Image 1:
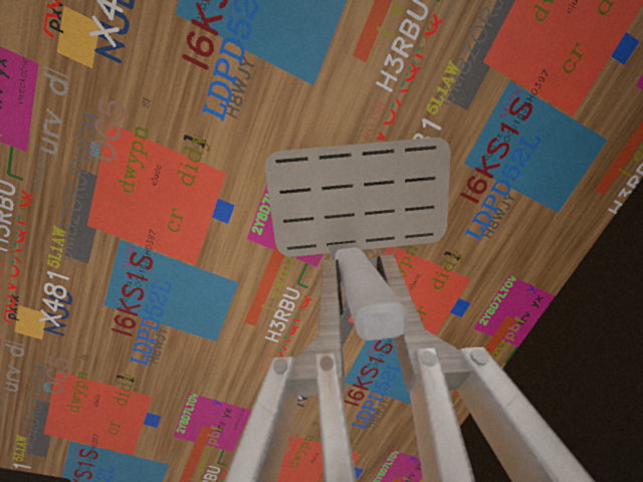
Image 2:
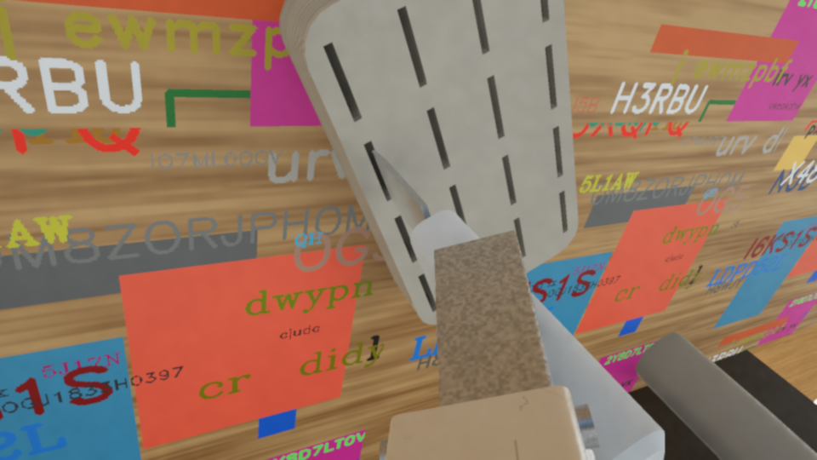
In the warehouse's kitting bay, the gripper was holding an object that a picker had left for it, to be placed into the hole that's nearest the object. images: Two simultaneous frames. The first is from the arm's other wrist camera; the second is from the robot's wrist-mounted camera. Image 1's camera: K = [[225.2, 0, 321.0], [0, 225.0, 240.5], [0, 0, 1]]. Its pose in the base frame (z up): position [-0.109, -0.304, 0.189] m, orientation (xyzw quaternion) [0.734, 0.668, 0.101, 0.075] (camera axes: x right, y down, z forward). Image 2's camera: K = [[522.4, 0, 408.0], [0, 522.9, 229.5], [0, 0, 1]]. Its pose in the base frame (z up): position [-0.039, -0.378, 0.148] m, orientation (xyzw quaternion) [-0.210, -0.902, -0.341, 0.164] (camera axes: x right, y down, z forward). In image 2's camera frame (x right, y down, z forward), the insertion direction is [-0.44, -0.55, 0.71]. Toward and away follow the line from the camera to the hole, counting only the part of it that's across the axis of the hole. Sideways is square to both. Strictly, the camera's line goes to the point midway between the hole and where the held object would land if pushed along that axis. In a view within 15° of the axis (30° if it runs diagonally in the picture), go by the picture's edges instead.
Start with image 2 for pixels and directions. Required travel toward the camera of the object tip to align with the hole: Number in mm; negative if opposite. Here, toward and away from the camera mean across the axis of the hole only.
-0.2

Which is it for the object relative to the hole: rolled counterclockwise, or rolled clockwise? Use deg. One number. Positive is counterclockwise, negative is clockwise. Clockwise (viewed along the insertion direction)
0
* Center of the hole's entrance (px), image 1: [341, 243]
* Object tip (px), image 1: [341, 244]
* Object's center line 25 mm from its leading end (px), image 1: [346, 254]
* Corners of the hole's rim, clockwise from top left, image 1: [326, 243], [355, 240], [356, 243], [326, 246]
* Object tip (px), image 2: [384, 177]
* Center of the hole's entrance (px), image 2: [379, 172]
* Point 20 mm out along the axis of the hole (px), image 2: [409, 207]
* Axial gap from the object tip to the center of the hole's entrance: 3.4 mm
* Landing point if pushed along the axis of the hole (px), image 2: [379, 172]
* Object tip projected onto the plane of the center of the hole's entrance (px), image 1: [341, 243]

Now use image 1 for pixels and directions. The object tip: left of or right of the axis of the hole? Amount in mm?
0.1 mm left
